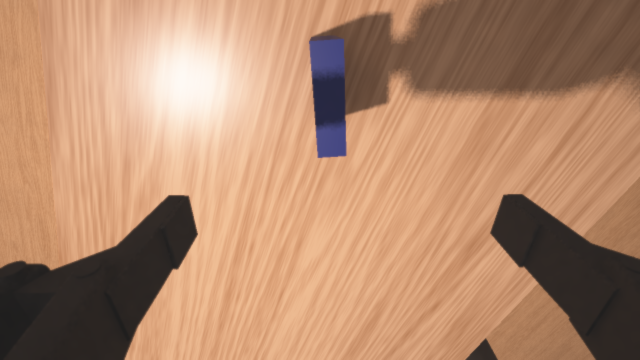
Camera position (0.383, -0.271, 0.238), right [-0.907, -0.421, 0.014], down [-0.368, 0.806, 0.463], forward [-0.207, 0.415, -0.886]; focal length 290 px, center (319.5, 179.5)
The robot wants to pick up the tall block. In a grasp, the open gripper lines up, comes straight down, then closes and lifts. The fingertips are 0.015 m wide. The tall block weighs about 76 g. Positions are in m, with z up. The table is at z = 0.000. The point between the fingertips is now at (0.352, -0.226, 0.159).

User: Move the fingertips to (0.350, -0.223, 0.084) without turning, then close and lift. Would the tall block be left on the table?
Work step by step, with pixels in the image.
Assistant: Open fingertips: (245, 144) and (422, 144)
Their height above the table: 0.084 m
Way in: clear.
Between the pads: nothing. They close 0.003 m short of it.
Answer: Yes.

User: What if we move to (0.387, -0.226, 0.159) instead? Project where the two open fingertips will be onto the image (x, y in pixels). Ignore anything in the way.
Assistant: (75, 174) and (404, 174)

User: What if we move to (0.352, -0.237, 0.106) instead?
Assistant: (240, 134) and (449, 134)
